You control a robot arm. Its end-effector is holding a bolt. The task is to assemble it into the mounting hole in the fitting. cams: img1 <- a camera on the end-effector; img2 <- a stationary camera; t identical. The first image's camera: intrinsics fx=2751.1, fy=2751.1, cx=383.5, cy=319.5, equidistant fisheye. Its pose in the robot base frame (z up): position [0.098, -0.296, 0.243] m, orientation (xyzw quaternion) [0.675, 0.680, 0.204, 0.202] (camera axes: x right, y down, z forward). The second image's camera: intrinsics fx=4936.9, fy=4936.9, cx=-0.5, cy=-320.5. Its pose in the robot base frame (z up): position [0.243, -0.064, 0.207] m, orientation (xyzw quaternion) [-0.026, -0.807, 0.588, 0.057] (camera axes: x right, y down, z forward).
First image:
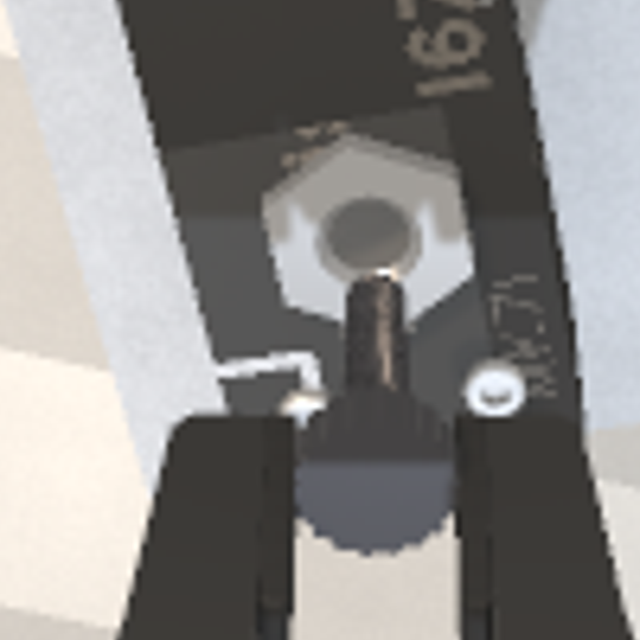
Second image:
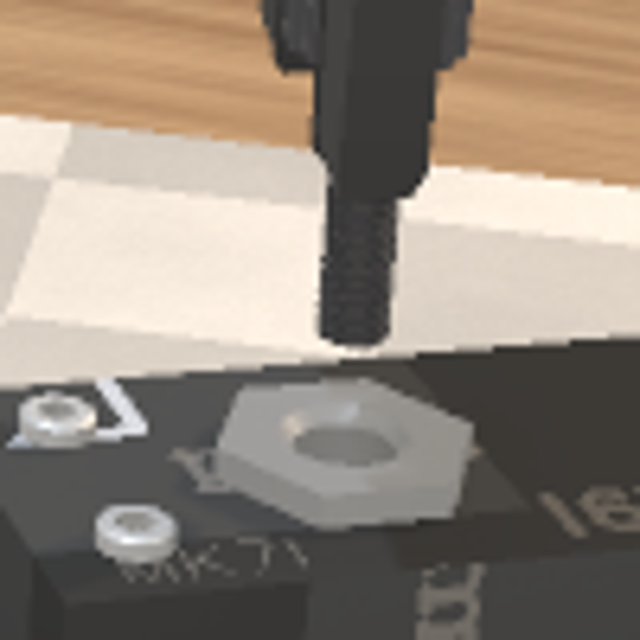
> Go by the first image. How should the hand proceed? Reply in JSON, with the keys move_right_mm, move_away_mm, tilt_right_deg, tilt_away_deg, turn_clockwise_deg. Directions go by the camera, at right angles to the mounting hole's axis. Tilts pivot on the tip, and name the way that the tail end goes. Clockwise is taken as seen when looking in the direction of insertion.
{"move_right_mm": -0.5, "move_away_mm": -0.3, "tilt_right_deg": 0, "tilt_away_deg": -1, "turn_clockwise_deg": 0}
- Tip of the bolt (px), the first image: (376, 298)
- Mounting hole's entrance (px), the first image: (369, 243)
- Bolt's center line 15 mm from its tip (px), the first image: (375, 440)
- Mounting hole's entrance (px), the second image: (345, 435)
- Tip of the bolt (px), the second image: (352, 333)
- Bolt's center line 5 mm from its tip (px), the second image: (359, 245)
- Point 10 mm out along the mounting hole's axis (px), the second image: (361, 262)
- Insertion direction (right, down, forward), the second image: [-0.06, 0.95, 0.30]
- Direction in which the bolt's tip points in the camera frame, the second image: [-0.05, 0.95, 0.30]
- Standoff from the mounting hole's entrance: 6.2 mm
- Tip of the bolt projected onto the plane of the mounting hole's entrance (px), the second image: (342, 439)
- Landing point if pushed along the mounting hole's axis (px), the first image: (376, 246)
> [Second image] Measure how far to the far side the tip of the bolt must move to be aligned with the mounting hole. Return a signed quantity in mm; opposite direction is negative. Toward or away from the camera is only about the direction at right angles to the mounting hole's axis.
+0.5
